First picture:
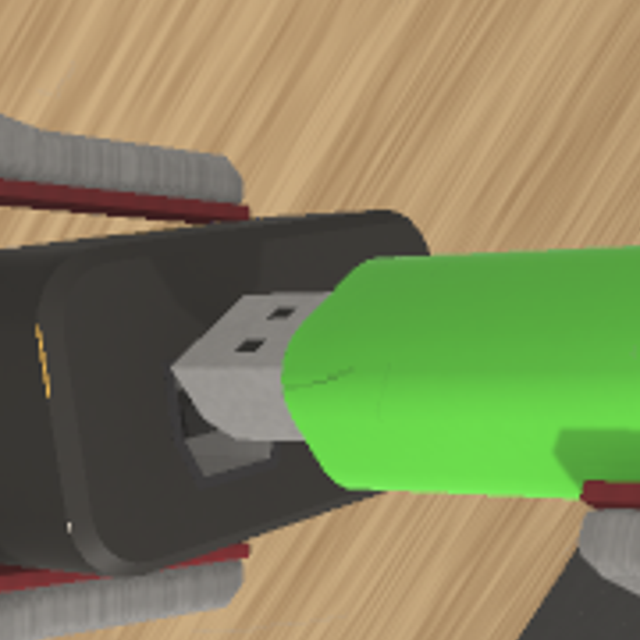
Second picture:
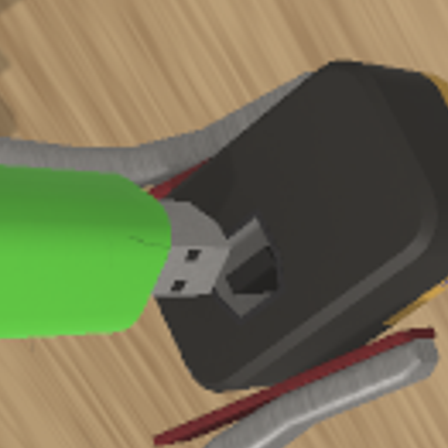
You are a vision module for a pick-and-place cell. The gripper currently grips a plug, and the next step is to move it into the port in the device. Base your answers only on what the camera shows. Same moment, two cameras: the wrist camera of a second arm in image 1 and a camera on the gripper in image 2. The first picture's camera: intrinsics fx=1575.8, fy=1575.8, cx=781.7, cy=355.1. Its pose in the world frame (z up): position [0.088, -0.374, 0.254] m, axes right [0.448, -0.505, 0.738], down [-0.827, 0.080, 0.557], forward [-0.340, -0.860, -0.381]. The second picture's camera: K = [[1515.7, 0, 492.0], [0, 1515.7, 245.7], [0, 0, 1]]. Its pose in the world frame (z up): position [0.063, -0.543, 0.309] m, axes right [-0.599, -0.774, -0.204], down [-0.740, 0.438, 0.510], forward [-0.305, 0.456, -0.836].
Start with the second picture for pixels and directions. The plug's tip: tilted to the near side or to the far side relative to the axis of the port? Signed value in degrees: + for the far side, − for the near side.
2
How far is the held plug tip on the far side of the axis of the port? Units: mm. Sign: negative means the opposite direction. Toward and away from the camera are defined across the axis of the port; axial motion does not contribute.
3.4
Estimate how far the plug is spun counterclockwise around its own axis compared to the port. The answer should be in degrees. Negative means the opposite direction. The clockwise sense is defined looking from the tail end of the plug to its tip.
29
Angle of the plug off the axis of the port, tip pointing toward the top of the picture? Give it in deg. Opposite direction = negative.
-1
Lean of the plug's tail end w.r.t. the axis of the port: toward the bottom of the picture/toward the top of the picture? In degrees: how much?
Up, 1 deg
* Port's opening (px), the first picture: [230, 414]
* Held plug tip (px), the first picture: [232, 372]
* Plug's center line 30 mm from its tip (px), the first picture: [591, 372]
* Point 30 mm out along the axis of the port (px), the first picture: [564, 424]
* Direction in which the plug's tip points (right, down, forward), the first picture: [-0.88, 0.01, 0.48]
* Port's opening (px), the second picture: [244, 270]
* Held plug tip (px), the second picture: [197, 252]
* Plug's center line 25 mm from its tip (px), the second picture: [14, 251]
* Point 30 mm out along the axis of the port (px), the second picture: [21, 279]
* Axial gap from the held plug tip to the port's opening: 3.2 mm
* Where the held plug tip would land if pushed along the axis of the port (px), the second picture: [218, 252]
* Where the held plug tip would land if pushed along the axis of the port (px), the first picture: [200, 372]
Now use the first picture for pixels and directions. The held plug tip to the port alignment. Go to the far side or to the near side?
Far side
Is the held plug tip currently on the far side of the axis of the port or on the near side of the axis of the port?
Near side
